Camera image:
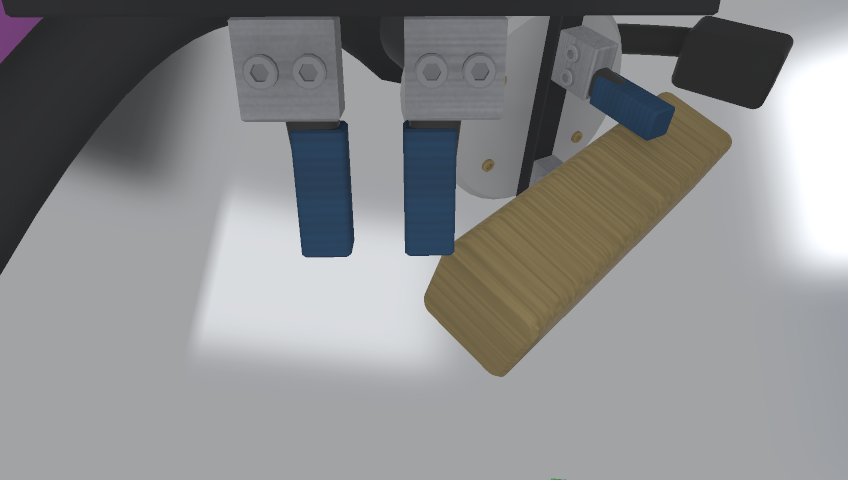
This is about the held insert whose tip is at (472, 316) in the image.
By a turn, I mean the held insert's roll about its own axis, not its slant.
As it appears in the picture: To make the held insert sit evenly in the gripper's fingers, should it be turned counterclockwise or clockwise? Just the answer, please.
Counterclockwise
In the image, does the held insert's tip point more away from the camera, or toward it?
Toward
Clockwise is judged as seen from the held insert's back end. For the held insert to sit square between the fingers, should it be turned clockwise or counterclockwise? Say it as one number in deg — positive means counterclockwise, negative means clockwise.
-15
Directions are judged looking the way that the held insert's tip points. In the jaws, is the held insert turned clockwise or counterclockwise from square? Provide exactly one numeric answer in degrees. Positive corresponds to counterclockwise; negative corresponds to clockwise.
15
